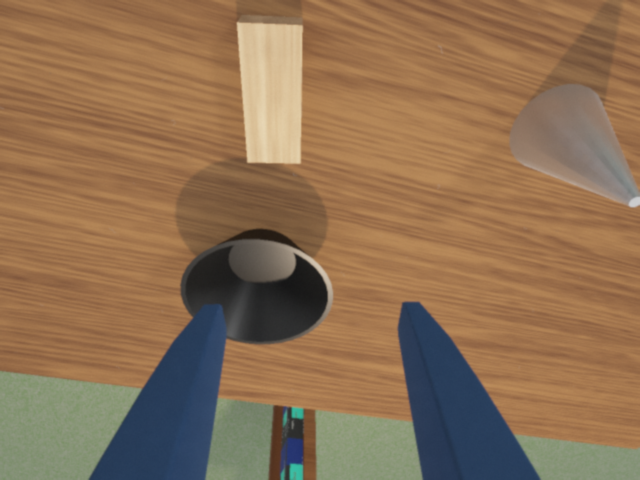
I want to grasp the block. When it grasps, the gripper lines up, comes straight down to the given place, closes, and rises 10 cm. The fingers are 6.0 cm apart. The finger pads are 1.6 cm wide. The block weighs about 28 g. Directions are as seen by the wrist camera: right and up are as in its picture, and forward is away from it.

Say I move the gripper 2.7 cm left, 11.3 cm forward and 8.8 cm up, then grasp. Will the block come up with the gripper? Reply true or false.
true

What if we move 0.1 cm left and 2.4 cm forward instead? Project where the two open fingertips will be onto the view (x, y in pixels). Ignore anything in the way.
[235, 306] and [385, 304]

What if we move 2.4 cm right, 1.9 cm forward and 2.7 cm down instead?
[297, 377] and [451, 374]

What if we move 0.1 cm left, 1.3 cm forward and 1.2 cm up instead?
[230, 279] and [391, 277]

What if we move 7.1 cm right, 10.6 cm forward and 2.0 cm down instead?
[384, 317] and [484, 315]

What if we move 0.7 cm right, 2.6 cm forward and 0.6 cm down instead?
[255, 319] and [403, 317]

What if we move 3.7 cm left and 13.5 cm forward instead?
[216, 279] and [306, 278]

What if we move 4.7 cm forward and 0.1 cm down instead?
[248, 299] and [379, 297]
